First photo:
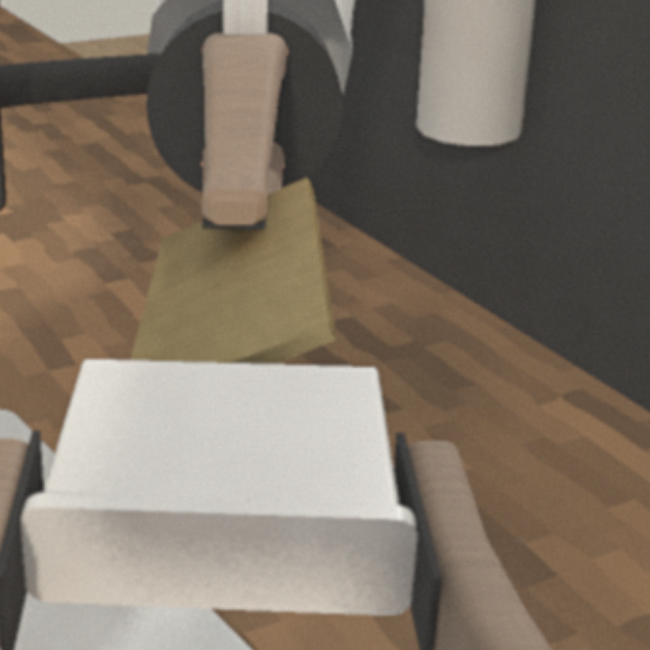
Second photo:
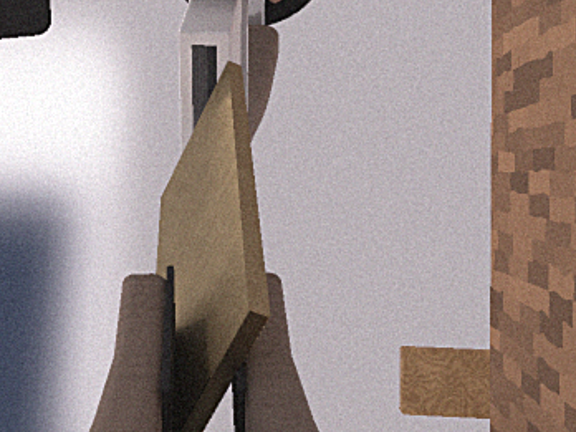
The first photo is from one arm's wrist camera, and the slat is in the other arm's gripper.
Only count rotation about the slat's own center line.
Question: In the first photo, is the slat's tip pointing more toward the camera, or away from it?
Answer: toward

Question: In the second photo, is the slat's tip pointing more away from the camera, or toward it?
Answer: away

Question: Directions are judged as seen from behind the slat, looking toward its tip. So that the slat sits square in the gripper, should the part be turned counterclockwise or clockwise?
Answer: counterclockwise

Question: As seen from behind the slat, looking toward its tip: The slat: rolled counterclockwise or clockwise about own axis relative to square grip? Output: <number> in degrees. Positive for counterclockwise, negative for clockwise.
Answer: -24
